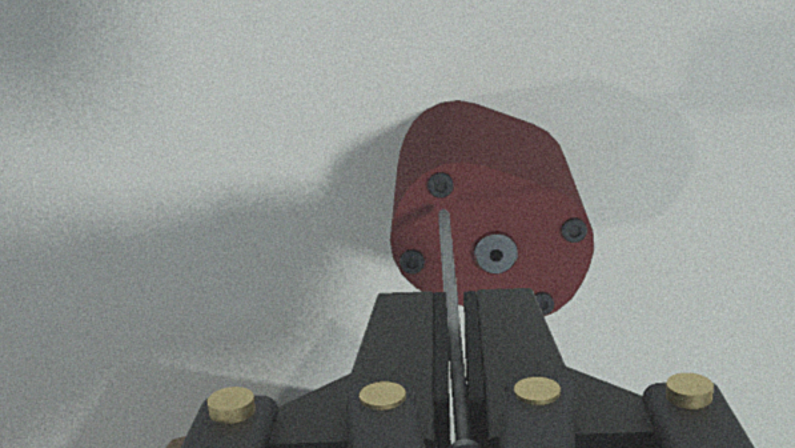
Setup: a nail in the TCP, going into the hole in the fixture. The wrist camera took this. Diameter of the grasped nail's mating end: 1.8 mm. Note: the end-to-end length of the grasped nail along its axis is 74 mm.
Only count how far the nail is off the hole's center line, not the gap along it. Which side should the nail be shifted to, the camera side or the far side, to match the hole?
The far side, 10.0 mm.

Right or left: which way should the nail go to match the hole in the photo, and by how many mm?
Right, 8.3 mm

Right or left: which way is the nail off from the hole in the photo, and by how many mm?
Left, 8.3 mm

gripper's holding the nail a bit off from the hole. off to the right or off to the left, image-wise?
to the left
